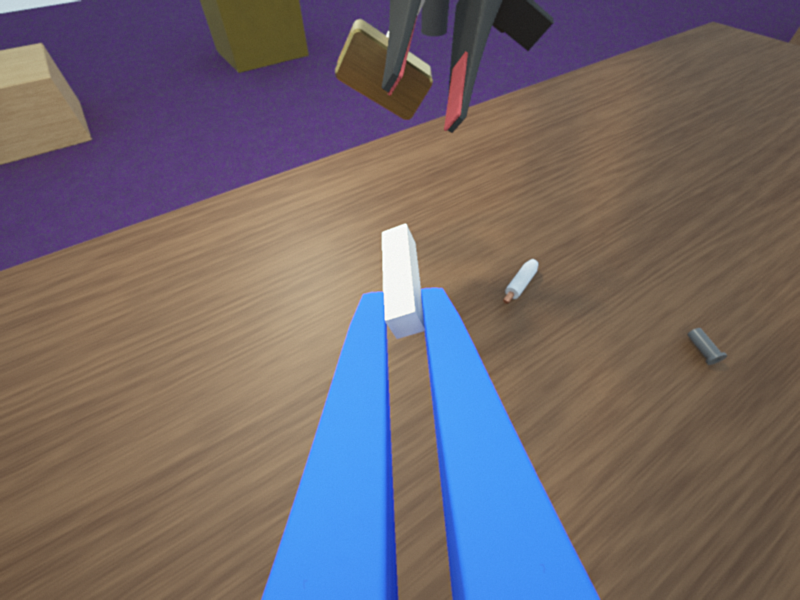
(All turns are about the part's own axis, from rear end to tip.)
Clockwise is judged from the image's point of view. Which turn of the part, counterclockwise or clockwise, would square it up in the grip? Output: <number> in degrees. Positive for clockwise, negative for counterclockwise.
19
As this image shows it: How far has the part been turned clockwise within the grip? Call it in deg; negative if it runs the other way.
-19
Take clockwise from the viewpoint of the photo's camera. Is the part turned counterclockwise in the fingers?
yes
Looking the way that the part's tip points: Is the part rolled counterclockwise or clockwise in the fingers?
counterclockwise
